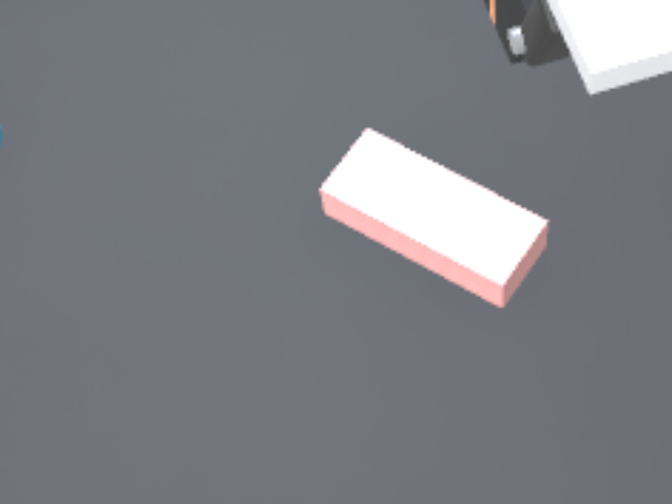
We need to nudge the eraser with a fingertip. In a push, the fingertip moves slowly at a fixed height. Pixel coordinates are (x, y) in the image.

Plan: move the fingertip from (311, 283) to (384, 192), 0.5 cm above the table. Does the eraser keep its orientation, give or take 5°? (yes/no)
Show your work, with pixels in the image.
In the image, it goes mostly up.
The center of mass is at (434, 217).
The push's line passes left of the center of mass.
Pushing up, left of the center of mass, turns it clockwise.
Answer: no
